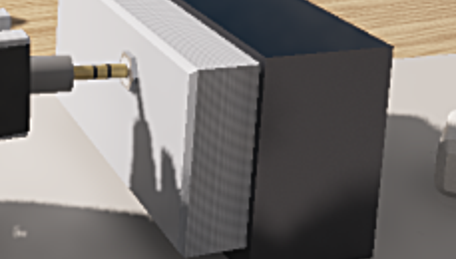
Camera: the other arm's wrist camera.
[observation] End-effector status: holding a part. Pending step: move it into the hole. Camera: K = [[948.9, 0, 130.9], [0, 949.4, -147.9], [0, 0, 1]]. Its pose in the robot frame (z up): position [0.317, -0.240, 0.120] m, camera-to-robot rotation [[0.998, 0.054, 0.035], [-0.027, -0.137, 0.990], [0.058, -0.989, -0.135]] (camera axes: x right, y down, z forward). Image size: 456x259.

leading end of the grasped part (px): [126, 70]
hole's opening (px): [125, 71]
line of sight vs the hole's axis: 69 degrees
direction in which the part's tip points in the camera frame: [0.95, 0.02, 0.31]
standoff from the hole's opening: 1 mm
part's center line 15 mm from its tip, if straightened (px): [66, 76]
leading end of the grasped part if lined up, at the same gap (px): [122, 71]
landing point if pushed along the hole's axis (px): [129, 70]
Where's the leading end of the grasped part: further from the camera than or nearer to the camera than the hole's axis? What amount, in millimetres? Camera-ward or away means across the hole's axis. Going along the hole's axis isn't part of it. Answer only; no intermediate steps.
3 mm nearer
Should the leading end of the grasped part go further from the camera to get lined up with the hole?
yes
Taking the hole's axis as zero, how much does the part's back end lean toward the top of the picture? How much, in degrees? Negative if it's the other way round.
+2
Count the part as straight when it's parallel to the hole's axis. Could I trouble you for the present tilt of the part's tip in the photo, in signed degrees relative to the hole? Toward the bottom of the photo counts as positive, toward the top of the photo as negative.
+2°
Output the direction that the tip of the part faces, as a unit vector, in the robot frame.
[0.96, 0.28, -0.01]
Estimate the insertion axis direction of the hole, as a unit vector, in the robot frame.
[0.94, 0.35, 0.00]
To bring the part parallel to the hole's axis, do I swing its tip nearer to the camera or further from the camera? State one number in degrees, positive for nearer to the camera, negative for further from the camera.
-4
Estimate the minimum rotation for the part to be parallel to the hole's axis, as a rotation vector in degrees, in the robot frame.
[0, -1, 4]
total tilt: 4 degrees
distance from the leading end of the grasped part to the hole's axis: 3 mm
